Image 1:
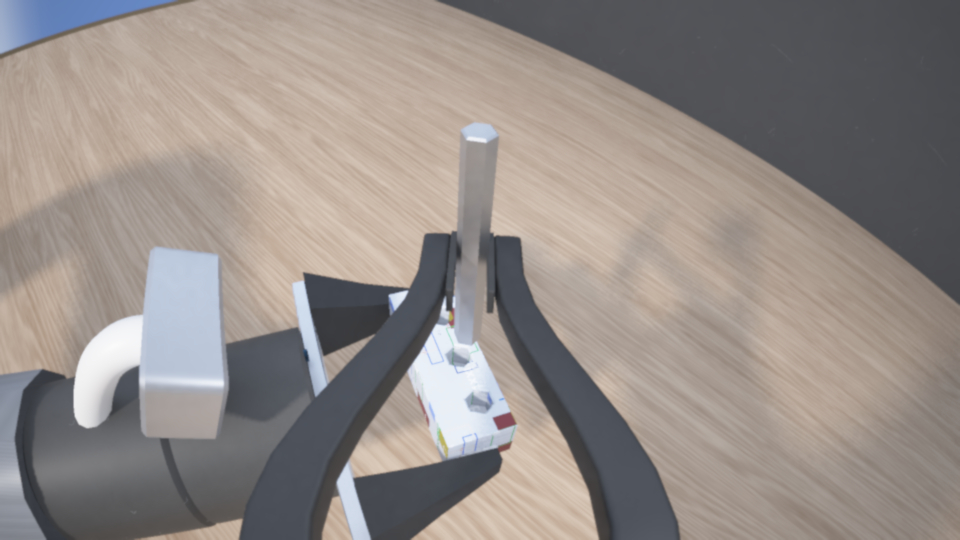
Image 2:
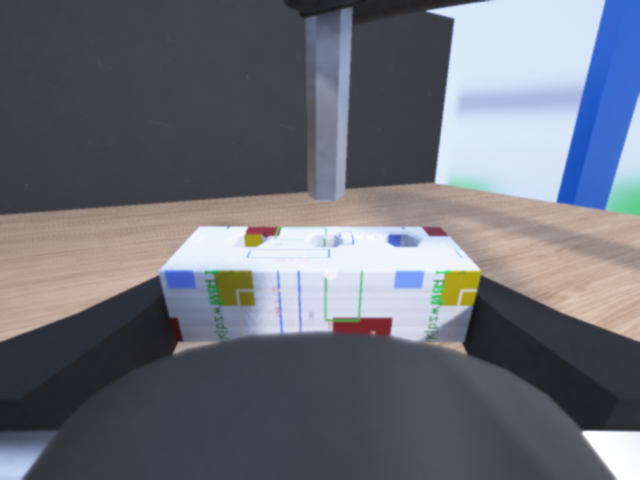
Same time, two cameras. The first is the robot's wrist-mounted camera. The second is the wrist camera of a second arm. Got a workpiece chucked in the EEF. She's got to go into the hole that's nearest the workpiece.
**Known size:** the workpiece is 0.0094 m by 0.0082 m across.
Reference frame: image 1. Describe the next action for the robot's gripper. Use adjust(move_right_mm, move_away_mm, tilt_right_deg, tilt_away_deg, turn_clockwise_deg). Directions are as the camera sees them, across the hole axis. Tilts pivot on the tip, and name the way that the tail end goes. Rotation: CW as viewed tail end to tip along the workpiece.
adjust(-2.3, -1.0, 2, 1, -2)
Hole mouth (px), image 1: (458,355)
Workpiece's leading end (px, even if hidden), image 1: (467,336)
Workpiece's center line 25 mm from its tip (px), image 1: (470,289)
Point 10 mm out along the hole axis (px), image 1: (460,339)
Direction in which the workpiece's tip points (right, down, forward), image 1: [-0.05, 0.70, 0.72]
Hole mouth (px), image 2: (325,238)
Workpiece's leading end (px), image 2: (326,196)
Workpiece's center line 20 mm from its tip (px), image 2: (327,113)
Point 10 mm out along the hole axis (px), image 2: (325,202)
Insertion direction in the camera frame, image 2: [0.00, 0.91, 0.42]
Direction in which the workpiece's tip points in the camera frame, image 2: [0.00, 0.89, 0.45]
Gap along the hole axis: 10.7 mm
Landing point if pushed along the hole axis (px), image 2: (325,235)
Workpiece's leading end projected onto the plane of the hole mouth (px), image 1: (465,354)
